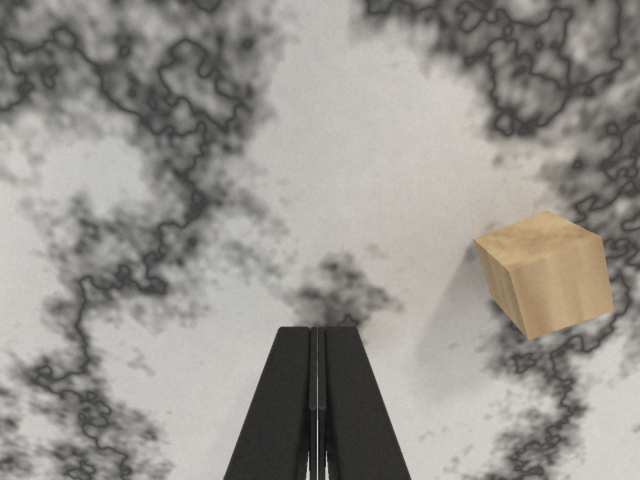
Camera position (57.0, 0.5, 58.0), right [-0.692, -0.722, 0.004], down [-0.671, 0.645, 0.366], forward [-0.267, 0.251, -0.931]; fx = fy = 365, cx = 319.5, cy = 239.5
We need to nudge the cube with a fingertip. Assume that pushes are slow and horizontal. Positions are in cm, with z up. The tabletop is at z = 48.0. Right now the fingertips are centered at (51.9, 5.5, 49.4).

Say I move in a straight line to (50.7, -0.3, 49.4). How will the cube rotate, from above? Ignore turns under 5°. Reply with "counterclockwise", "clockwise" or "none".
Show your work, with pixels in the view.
The push goes from (317, 361) to (510, 262).
In the view, it goes mostly right.
The center of mass is at (538, 271). Projected to the push's height, it's at (546, 278).
The push's line passes above the center of mass.
Pushing right, above the center of mass, turns it clockwise.
Answer: clockwise
